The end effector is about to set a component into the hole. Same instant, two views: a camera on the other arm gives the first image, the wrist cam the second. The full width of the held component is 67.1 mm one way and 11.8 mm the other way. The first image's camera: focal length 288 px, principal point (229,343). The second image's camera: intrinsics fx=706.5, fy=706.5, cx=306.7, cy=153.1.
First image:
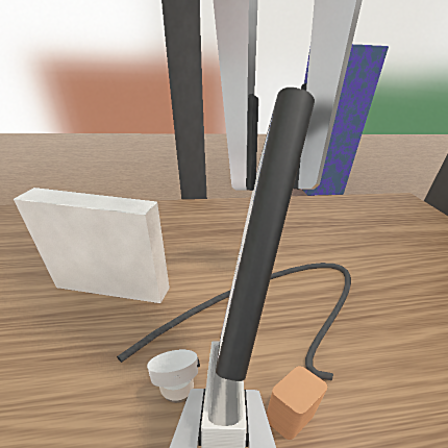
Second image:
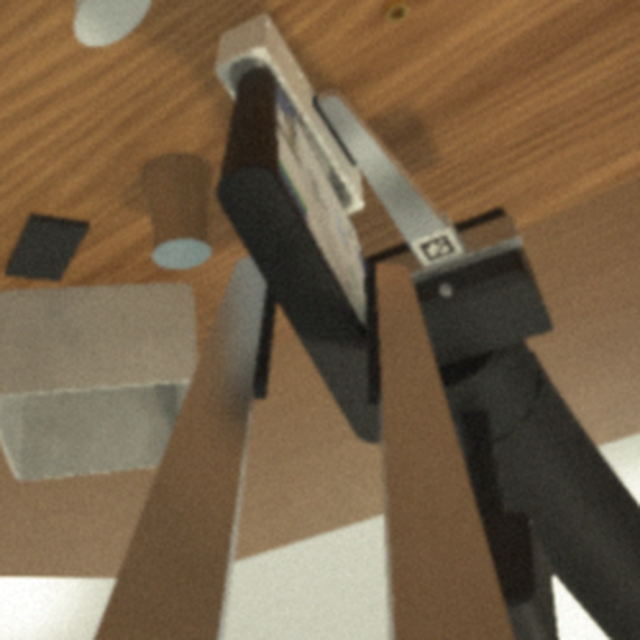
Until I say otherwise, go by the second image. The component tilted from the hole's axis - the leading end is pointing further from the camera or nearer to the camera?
further
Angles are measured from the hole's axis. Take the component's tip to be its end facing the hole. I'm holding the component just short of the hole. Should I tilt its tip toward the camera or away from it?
Toward the camera.
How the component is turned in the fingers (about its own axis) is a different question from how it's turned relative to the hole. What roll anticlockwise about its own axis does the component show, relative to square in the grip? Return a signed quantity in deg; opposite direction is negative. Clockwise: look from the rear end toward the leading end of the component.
+29
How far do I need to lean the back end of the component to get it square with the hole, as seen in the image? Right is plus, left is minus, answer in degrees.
-2°
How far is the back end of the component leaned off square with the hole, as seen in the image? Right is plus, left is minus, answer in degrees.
2°
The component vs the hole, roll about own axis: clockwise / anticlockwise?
clockwise
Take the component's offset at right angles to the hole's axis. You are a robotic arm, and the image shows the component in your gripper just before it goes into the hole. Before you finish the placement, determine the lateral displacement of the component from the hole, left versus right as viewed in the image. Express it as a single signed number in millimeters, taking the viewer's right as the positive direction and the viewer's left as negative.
+1.8 mm
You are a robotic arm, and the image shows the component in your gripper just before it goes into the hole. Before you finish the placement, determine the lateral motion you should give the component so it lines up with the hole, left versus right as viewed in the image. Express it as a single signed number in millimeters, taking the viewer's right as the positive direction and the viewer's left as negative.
-1.8 mm
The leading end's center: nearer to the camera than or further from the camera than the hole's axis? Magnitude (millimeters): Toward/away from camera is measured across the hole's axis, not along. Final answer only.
0.8 mm nearer
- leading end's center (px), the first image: (229,355)
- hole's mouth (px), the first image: (225,374)
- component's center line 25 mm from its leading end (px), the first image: (241,304)
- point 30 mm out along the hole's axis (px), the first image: (226,319)
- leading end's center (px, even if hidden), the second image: (299,161)
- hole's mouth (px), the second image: (294,143)
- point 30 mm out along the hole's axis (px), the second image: (292,201)
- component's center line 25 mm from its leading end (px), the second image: (302,189)
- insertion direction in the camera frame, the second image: [0.00, -0.59, 0.81]
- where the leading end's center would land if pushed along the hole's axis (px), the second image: (299,141)
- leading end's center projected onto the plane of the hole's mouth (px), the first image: (229,375)
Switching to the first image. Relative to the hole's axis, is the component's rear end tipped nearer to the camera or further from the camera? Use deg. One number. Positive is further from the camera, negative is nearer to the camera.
+15
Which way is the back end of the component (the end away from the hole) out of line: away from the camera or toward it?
Away from the camera
